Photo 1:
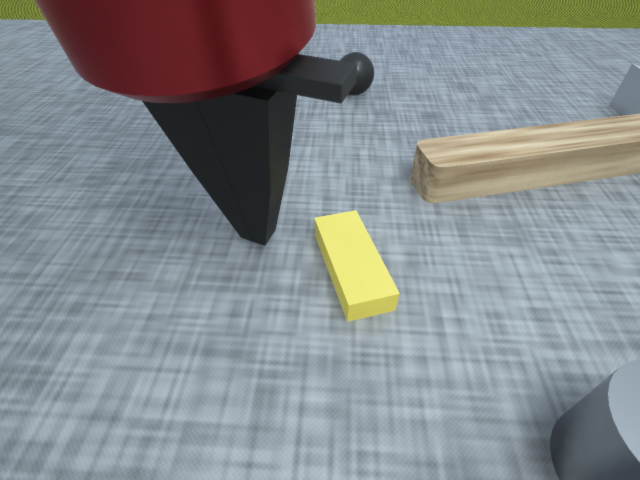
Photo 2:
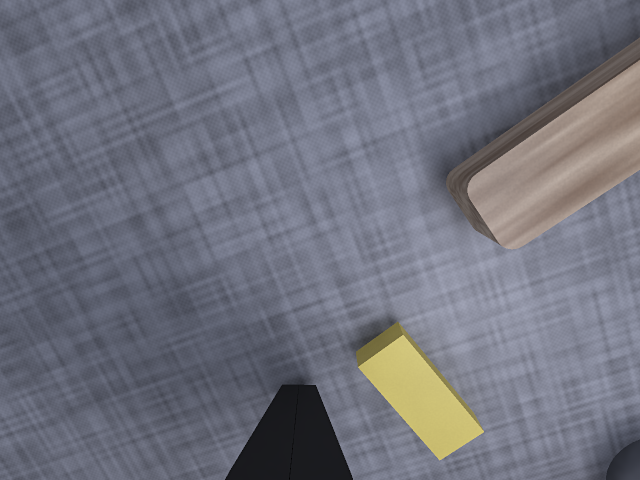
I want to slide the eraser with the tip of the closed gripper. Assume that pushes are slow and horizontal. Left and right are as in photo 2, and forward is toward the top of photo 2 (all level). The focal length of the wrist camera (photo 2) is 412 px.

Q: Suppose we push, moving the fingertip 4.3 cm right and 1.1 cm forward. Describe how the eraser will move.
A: It slides, and turns clockwise by about 40° (seen from above).

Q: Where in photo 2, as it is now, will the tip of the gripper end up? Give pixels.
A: (411, 368)

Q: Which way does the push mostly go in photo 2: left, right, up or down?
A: right

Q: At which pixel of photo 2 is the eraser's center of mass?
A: (418, 391)

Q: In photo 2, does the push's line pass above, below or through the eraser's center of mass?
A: Above it
